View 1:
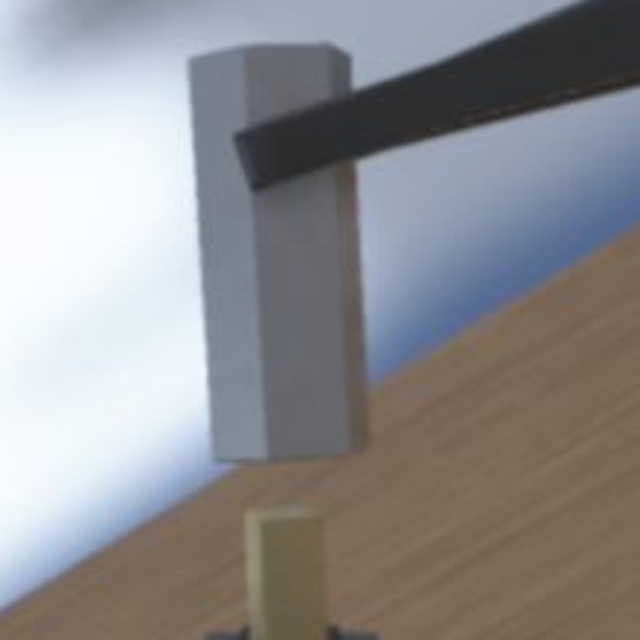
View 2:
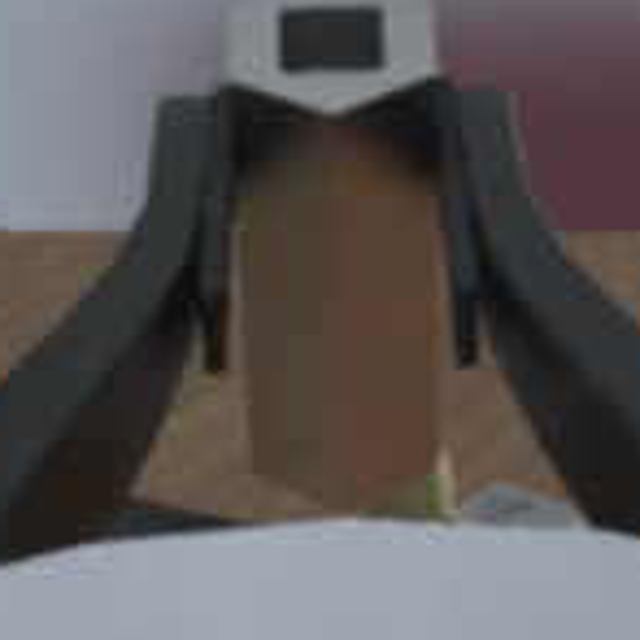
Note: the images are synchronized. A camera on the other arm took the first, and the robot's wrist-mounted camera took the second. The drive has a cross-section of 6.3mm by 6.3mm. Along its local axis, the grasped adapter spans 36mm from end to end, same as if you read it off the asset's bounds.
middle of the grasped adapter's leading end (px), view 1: (292, 456)
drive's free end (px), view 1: (283, 513)
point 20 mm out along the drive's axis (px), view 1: (273, 300)
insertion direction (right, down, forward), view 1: [0.04, 0.98, 0.18]
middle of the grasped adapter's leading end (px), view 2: (343, 437)
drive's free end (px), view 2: (408, 488)
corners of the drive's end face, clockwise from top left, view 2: (363, 459), (449, 453), (454, 518), (366, 524)
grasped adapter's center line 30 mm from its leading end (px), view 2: (333, 112)
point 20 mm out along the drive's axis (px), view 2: (388, 286)
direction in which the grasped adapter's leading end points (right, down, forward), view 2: [0.05, 0.78, 0.62]
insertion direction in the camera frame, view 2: [0.11, 0.78, 0.62]
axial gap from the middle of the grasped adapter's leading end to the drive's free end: 5.9 mm
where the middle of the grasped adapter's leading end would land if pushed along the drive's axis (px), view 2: (350, 494)
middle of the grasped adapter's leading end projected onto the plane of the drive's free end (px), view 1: (294, 519)
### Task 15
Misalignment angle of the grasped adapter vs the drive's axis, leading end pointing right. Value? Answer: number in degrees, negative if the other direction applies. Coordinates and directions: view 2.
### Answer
-4
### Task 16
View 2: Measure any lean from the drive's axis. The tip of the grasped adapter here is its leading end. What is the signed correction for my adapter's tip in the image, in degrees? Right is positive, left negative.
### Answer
4°
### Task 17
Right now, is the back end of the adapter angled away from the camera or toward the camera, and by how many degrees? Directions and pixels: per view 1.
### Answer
Away from the camera, 3 degrees
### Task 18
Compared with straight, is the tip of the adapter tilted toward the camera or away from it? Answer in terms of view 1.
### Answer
The tip is tilted 3° toward the camera.
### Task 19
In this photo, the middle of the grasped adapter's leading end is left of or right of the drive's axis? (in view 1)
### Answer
right
